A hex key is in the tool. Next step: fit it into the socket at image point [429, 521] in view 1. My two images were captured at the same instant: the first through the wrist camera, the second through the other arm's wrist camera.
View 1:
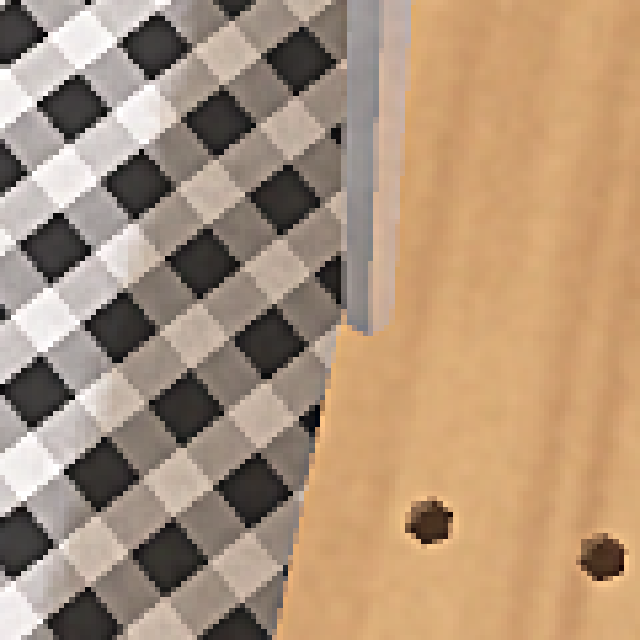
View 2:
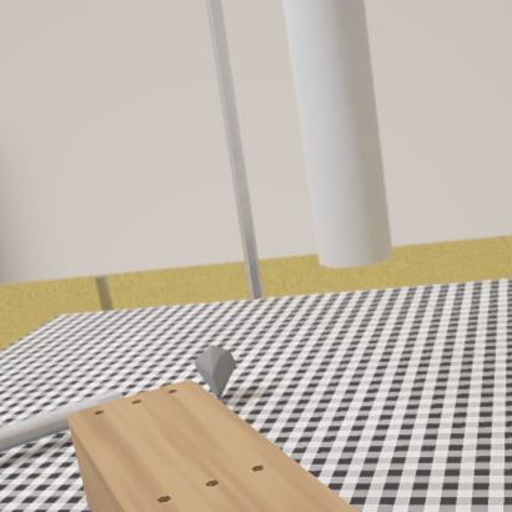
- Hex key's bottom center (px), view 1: [367, 311]
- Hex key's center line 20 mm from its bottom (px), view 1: [371, 205]
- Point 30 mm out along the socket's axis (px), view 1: [450, 415]
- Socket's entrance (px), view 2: [258, 468]
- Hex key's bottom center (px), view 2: [257, 298]
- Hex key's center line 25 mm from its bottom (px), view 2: [240, 184]
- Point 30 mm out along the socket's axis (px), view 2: [237, 347]
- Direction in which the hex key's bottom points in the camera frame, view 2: [0.15, 0.95, 0.28]
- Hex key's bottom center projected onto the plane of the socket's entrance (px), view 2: [283, 464]
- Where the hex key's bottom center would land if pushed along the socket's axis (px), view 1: [353, 470]

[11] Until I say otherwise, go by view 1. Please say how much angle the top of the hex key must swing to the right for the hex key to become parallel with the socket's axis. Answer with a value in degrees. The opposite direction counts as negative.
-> 1

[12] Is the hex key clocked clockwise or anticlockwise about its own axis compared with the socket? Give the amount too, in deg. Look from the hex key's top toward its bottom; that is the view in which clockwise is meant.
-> Hard to tell from this view: somewhere between 10 deg clockwise and 18 deg anticlockwise. A closer look or another angle would help.

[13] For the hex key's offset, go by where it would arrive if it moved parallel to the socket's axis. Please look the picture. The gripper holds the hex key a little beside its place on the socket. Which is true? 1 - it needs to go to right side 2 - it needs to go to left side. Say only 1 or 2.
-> 1

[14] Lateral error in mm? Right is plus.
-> -5.0 mm

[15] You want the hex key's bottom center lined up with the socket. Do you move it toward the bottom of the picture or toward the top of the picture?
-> Down

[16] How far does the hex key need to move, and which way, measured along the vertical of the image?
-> 3.5 mm toward the bottom
